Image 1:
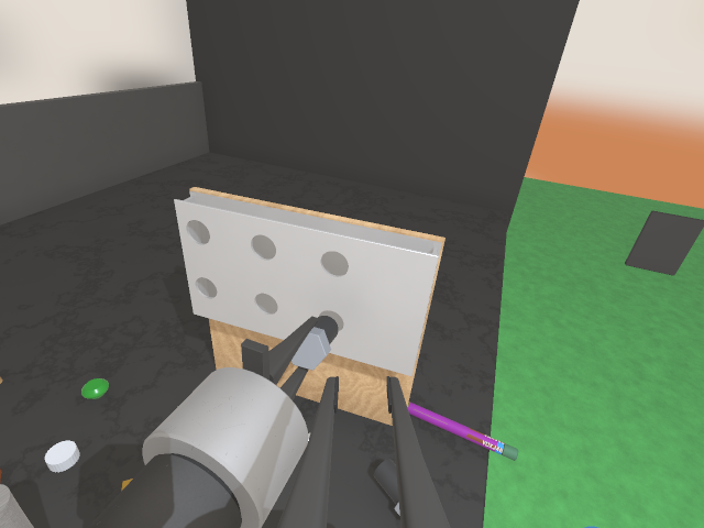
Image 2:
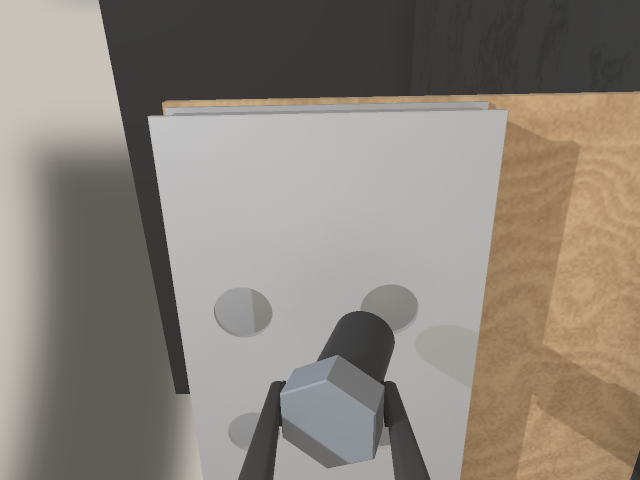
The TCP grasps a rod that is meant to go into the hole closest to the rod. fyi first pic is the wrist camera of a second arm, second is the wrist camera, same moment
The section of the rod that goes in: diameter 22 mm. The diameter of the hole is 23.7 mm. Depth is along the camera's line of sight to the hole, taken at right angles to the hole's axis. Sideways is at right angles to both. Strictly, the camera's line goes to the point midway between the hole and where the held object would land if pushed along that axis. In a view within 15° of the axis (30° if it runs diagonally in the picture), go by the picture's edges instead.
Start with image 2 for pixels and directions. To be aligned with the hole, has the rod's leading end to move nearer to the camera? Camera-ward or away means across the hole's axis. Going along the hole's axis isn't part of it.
No

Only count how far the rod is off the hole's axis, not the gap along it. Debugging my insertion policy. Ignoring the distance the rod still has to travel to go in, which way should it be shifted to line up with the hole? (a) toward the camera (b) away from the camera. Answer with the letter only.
b

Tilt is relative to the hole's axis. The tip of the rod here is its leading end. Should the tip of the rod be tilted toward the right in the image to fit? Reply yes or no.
no

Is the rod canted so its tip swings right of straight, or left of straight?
Right

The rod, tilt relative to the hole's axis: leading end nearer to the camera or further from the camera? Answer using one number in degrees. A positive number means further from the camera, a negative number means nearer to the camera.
5

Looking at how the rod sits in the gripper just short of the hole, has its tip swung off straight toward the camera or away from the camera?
Its tip has swung 5° away from the camera.

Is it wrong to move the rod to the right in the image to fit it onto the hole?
No

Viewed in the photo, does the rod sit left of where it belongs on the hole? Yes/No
Yes

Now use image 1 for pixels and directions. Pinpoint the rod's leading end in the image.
[325, 328]

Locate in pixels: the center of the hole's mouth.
[330, 321]

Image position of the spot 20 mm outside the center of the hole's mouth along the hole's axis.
[322, 335]

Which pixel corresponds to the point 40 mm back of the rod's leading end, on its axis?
[308, 347]

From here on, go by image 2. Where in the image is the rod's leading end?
[364, 338]

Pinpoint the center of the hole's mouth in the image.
[389, 310]

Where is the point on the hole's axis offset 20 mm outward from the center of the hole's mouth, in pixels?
[397, 338]

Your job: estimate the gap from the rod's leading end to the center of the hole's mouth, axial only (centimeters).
2.4 cm

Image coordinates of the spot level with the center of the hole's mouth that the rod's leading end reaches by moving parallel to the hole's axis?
[358, 303]

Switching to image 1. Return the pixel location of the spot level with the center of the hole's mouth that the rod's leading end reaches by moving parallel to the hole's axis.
[335, 311]

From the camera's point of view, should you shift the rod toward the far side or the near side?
The far side

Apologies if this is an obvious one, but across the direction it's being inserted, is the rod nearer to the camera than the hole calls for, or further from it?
nearer
